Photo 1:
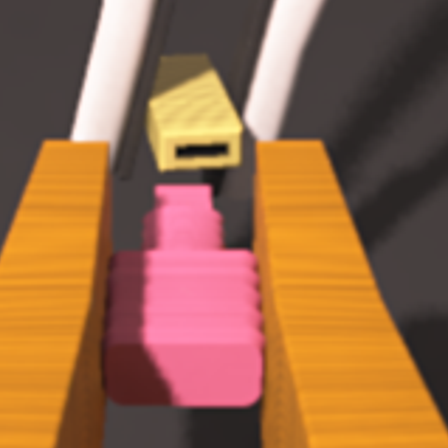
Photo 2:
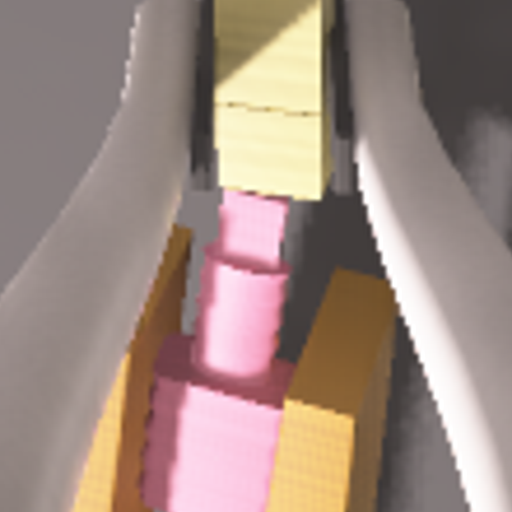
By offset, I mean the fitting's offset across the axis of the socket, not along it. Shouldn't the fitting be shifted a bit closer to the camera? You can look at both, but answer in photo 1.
Yes
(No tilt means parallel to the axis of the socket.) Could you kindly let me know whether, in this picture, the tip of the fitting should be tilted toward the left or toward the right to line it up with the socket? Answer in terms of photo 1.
The tip should be tilted toward the left.
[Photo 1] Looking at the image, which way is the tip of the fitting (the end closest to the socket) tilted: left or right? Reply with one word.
right
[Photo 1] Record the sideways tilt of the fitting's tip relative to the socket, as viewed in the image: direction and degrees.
Right, 8°
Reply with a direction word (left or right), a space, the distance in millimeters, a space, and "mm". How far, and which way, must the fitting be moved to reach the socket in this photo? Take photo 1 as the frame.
right 3.3 mm
